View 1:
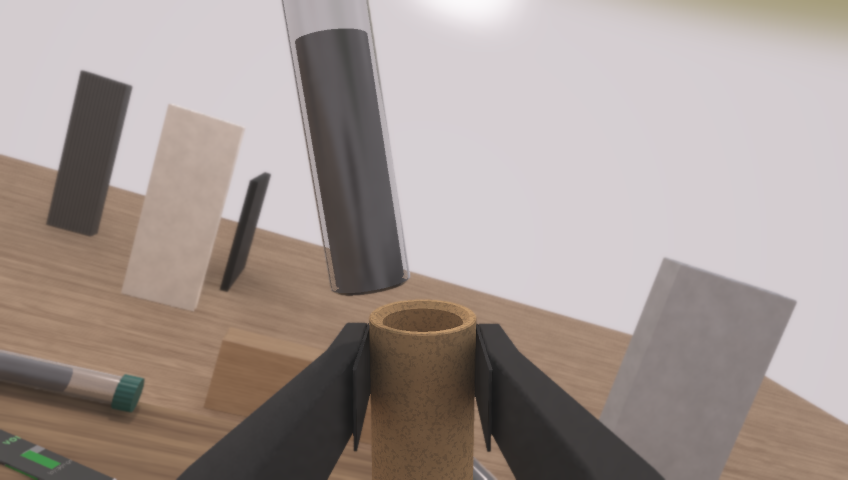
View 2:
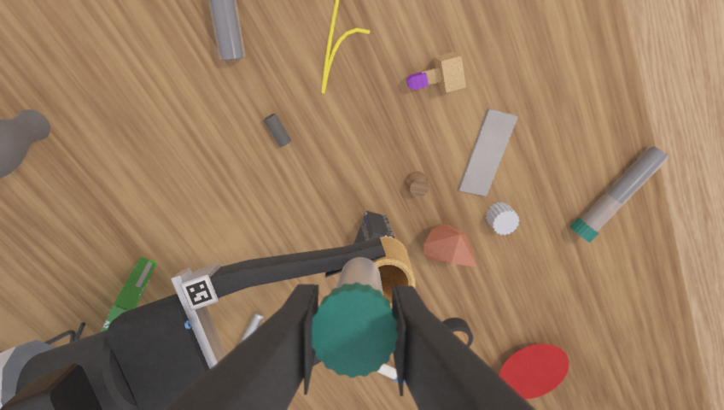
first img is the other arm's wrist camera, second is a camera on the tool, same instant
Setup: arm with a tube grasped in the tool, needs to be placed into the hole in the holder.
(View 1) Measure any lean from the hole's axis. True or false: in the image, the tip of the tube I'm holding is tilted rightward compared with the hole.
True

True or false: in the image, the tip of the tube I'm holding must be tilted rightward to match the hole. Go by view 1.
False

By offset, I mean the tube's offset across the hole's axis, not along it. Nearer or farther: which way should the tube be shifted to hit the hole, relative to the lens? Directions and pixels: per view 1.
Farther

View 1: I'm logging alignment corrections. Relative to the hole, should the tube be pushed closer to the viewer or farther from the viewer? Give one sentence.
It should be pushed farther from the viewer.

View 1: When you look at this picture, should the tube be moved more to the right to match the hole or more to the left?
right

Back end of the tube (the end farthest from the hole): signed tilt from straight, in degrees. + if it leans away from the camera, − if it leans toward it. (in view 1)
4°
